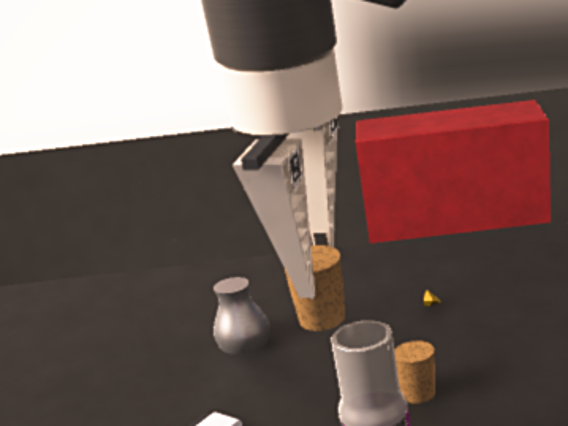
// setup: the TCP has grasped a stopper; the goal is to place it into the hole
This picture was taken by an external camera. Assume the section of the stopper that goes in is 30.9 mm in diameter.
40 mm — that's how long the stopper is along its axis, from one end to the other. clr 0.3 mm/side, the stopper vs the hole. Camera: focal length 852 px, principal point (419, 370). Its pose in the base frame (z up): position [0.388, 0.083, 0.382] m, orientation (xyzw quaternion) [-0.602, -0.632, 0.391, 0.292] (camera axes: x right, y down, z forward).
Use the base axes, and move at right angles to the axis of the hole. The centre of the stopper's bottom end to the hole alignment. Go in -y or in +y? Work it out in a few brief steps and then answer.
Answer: Move right ≈ 21.4 mm, along [-0.26, 0.97, 0.00]
Move away from the camera ≈ -7.7 mm, along [-0.97, -0.26, 0.00]
y: 21.4 × 0.97 + -7.7 × -0.26 = 22.8 mm
Answer: +y
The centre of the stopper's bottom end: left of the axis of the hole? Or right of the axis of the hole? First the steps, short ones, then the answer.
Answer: Bottom at (322, 318), hole at (361, 335)
Gap along the axis ≈ 11.6 mm
Pushed straight in, it lands at (325, 334)
Its miss has a component of 35.5 px left
Scale that way ≈ 1.66 px/mm
Offset = 35.5 / 1.66 = 21.4 mm
Answer: left
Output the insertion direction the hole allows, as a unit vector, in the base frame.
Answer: [0.00, 0.00, -1.00]
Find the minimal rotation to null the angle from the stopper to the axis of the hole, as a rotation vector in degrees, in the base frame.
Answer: [1, -4, 0]
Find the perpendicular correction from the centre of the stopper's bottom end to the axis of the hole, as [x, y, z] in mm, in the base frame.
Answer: [1.9, 22.7, 0.0]
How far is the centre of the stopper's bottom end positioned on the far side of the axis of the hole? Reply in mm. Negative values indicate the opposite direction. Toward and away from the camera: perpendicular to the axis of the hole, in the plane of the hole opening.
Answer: 7.7
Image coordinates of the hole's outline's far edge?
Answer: (359, 323)
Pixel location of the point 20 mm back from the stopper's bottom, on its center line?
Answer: (317, 289)
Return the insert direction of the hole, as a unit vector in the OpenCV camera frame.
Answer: [0.10, 0.85, 0.52]
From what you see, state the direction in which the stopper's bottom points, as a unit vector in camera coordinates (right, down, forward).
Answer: [0.09, 0.81, 0.58]
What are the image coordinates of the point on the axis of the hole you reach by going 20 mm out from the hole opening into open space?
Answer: (357, 305)
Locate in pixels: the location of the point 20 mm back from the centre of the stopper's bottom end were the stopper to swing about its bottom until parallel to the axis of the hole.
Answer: (317, 288)
